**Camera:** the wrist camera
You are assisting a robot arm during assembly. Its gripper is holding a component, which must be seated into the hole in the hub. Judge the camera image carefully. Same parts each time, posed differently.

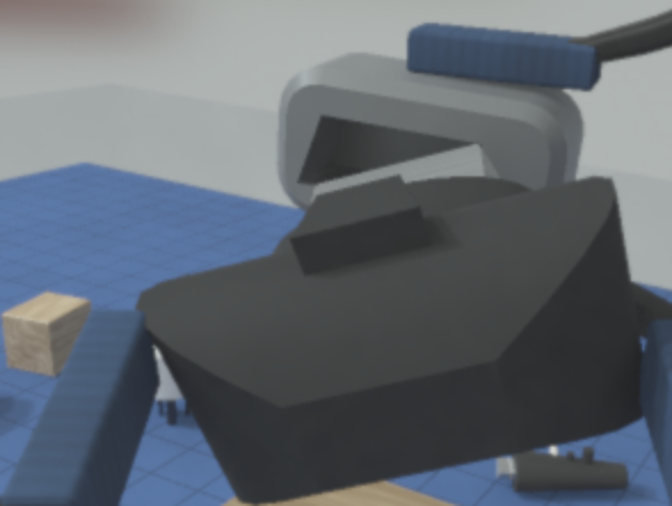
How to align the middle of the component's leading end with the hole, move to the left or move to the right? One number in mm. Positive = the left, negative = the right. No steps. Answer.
4

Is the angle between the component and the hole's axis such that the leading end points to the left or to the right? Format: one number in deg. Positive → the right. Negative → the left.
-17

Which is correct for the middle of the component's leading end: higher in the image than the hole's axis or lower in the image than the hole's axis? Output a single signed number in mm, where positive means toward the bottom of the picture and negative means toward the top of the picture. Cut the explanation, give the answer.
2

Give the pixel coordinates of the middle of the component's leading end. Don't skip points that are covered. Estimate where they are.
(405, 193)

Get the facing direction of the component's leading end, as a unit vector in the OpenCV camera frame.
[-0.02, -0.60, 0.80]

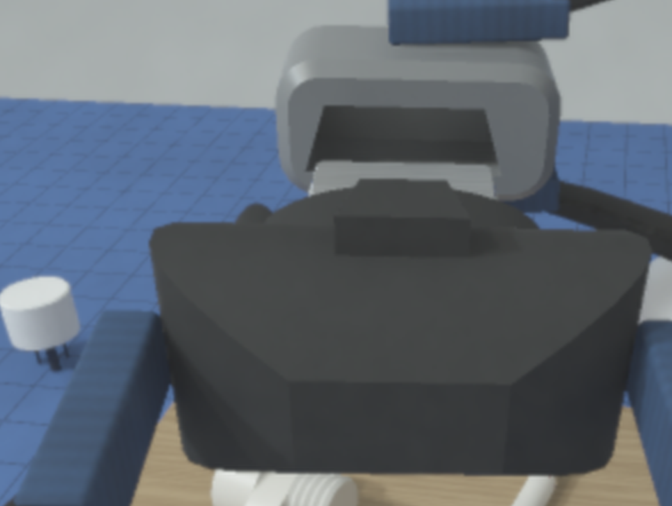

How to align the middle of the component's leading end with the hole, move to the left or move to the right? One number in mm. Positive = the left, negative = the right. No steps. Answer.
0

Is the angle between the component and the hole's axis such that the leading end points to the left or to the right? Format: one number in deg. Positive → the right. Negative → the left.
0

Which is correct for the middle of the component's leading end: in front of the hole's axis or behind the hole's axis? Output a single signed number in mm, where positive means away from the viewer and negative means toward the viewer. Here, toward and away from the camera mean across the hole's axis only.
0

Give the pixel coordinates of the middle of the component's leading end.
(403, 193)

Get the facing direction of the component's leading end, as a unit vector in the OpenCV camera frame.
[-0.02, -0.60, 0.80]

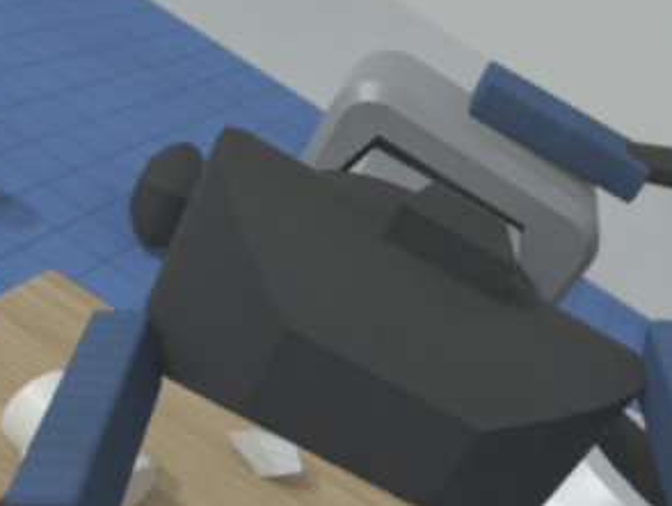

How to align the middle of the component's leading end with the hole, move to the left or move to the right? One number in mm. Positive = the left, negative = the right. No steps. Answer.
0

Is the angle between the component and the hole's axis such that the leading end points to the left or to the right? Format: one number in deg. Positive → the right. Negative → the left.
2

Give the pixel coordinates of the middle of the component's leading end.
(432, 216)

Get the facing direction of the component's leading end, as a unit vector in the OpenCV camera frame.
[0.14, -0.53, 0.84]

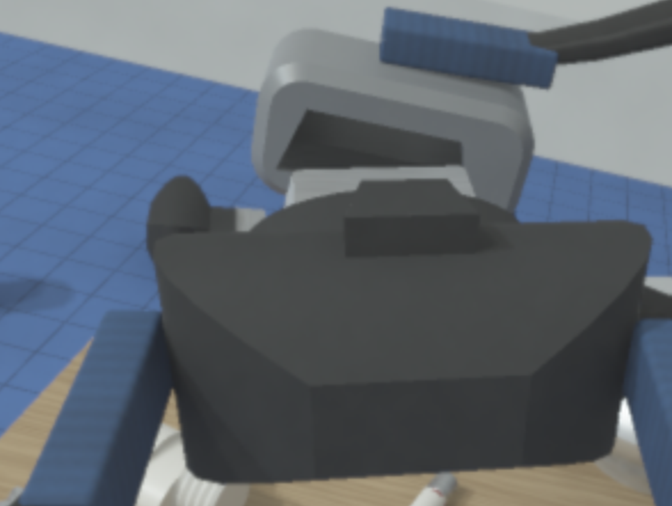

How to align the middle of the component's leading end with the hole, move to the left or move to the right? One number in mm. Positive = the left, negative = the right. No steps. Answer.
1

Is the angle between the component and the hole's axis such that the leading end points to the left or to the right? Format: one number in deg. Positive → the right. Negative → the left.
-6

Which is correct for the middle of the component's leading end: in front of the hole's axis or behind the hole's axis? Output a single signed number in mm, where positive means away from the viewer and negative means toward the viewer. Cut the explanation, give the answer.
-3

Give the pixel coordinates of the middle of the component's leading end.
(379, 199)

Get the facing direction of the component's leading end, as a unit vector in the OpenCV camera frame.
[-0.12, -0.58, 0.80]

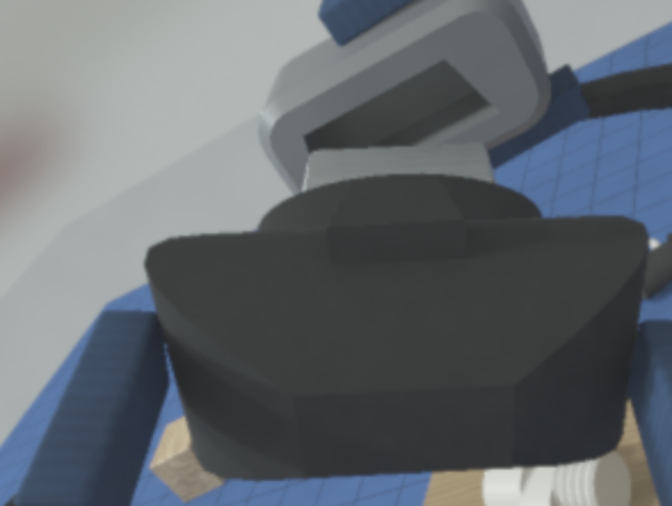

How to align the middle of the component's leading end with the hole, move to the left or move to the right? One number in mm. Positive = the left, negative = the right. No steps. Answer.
2

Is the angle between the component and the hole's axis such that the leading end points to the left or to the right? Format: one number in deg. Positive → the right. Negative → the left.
-3

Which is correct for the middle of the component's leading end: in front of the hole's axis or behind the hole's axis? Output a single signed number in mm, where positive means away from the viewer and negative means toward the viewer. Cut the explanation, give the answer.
1

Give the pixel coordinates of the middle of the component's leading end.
(398, 177)

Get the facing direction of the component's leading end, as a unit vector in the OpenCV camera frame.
[-0.04, -0.65, 0.76]

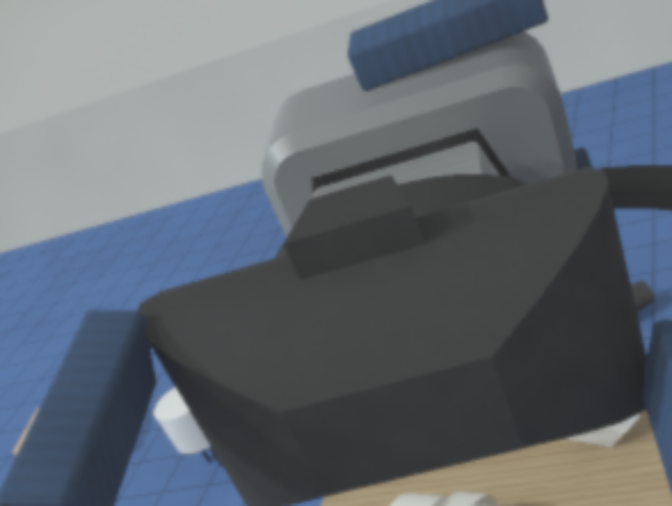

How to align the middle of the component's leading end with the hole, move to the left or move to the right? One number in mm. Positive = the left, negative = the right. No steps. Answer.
0

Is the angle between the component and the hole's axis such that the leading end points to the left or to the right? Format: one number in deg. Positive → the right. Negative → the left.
0

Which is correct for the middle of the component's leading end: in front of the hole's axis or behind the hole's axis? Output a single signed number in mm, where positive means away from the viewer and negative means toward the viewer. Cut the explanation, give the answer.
0

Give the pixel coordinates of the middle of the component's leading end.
(405, 194)

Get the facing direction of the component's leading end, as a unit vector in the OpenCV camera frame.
[-0.02, -0.60, 0.80]

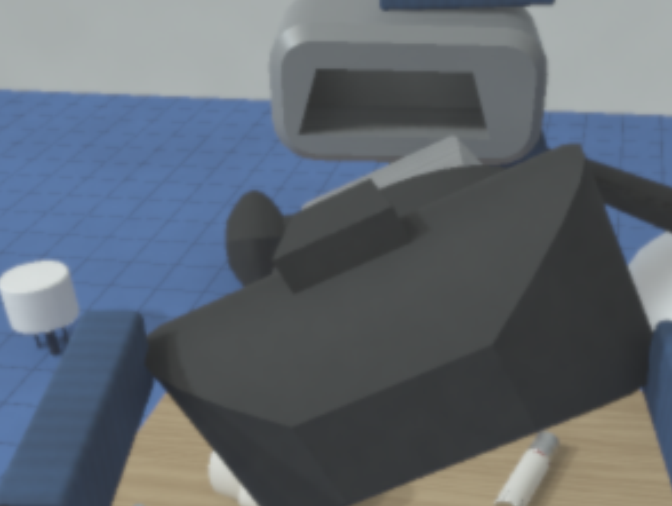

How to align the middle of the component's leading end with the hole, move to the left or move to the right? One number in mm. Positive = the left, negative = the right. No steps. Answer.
0

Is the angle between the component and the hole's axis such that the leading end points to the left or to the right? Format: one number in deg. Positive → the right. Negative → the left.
-3

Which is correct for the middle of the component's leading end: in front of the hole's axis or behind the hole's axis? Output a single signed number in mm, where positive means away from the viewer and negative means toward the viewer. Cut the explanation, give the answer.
4

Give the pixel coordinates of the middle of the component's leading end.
(392, 197)

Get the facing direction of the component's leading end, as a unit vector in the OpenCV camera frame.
[-0.08, -0.59, 0.81]

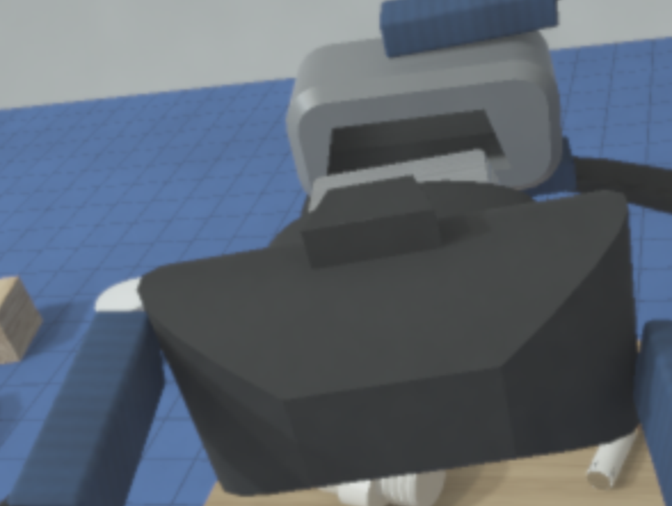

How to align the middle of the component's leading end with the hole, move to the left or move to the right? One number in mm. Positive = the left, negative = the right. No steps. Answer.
-1

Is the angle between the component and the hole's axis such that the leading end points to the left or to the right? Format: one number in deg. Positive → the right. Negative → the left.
-1

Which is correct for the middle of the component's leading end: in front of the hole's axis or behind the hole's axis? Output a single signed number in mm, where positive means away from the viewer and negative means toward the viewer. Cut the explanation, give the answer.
-6

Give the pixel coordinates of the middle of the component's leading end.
(405, 193)

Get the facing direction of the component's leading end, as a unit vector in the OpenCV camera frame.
[-0.02, -0.60, 0.80]
